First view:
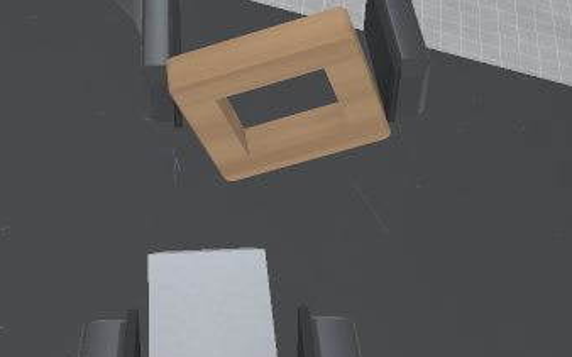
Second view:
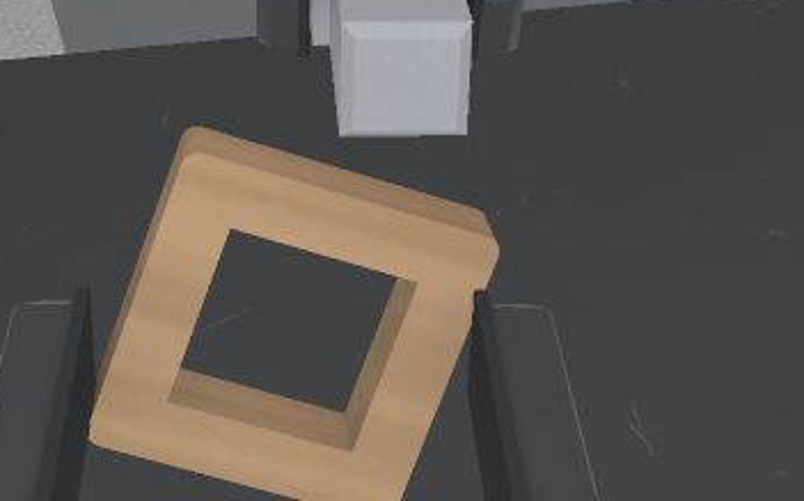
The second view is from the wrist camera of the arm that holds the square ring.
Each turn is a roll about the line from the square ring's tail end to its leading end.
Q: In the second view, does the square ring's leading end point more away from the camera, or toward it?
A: away
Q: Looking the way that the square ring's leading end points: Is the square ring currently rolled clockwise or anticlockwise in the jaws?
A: clockwise
